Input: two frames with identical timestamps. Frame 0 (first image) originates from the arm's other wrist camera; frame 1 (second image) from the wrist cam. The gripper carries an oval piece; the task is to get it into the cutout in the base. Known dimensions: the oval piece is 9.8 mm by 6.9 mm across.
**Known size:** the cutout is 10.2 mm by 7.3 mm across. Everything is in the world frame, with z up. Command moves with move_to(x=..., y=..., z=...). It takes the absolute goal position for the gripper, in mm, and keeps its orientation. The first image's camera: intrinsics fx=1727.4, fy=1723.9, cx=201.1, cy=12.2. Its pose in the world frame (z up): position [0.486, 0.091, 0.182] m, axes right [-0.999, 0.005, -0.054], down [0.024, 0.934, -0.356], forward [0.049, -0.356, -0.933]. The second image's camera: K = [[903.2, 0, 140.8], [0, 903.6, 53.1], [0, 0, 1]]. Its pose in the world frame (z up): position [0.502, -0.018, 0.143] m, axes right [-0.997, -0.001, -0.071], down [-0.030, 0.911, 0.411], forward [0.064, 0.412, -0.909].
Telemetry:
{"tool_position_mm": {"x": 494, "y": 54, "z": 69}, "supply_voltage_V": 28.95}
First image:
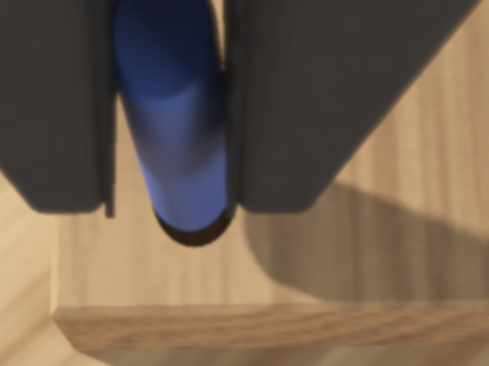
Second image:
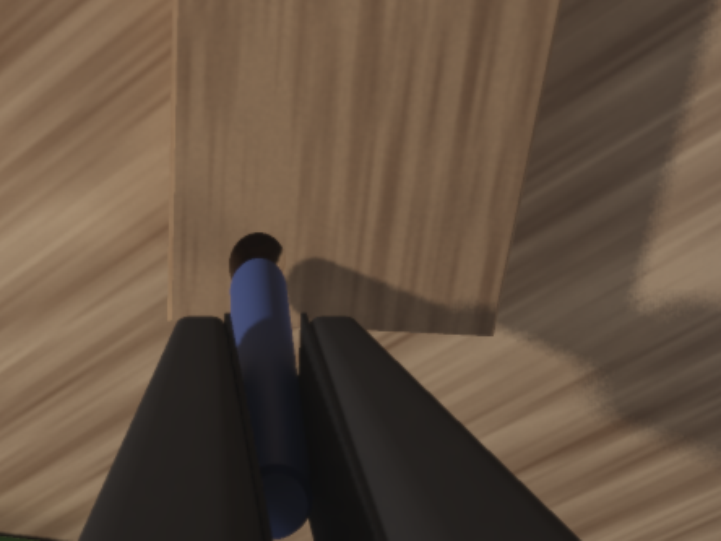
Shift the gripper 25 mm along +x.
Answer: move_to(x=519, y=54, z=69)

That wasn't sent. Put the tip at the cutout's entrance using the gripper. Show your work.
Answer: Now at {"x": 494, "y": 54, "z": 69}
Move by {"x": 0, "y": 0, "z": -4}
x: 494 + 0 = 494
y: 54 + 0 = 54
z: 69 - 4 = 65
Final answer: move_to(x=494, y=54, z=65)
